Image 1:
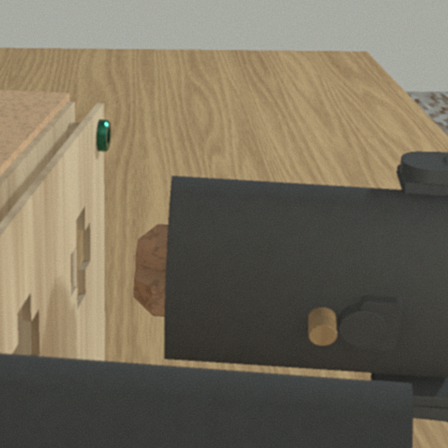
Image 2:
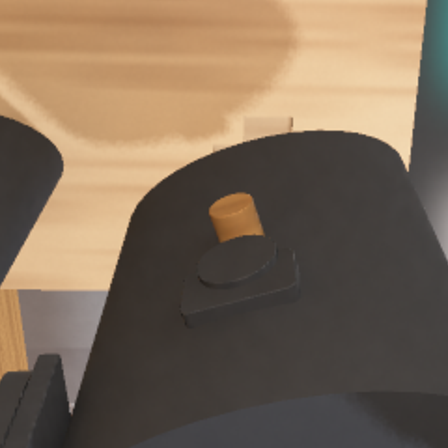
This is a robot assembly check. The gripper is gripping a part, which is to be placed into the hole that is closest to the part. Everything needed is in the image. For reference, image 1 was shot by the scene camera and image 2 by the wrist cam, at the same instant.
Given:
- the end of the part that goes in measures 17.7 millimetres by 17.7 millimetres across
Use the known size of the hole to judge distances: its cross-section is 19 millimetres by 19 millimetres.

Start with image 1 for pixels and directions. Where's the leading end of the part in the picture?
(136, 269)

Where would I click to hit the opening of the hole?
(80, 258)

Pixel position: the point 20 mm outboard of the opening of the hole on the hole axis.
(180, 264)

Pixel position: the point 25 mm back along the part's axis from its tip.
(263, 277)

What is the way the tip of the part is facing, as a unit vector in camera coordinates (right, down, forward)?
[-1.00, -0.06, 0.03]

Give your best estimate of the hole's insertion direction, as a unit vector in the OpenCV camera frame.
[-0.99, -0.06, 0.11]

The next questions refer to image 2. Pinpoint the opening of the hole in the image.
(266, 168)

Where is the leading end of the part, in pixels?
(263, 184)

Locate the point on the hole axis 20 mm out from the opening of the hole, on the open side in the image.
(273, 213)

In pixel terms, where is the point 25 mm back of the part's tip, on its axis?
(266, 264)

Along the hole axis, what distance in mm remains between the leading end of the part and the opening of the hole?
11.4 mm

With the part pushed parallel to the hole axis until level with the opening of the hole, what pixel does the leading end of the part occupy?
(260, 160)

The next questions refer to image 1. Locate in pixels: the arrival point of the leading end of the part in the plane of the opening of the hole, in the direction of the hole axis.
(79, 265)

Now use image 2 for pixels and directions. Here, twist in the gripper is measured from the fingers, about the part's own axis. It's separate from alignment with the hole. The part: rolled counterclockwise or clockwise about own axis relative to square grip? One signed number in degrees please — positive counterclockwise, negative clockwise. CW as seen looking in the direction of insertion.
15

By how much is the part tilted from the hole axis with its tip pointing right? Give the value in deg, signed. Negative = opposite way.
2

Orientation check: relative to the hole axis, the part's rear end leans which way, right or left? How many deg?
2 degrees left

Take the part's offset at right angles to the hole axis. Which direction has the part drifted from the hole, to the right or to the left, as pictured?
It has drifted to the left.

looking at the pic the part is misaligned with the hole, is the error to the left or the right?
to the left

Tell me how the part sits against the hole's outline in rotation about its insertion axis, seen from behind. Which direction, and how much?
Counterclockwise, 19 degrees

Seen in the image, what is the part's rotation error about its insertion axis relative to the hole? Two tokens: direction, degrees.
anticlockwise 19

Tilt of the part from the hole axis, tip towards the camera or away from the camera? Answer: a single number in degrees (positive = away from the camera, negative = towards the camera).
-4

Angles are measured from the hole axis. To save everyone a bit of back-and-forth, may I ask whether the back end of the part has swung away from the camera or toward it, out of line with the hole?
Away

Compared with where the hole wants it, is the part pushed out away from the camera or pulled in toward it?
Pulled in

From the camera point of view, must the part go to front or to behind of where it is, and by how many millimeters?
To behind, 1.6 mm
